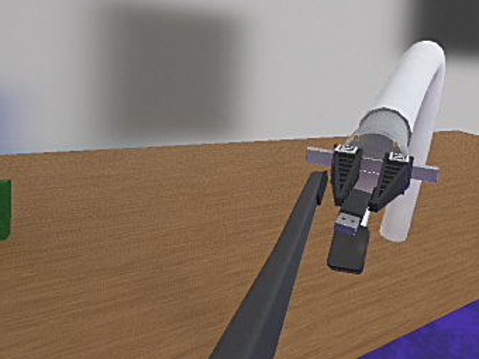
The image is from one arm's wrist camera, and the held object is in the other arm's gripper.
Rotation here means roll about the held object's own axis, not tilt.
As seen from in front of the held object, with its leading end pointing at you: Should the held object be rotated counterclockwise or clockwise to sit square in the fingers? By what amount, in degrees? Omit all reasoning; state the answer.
counterclockwise, 7 deg
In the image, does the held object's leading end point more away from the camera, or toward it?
toward
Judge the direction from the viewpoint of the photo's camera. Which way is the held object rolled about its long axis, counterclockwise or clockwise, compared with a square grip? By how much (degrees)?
clockwise, 7 deg
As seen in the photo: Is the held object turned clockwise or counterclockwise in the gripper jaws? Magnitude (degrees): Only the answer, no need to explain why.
clockwise, 7 deg
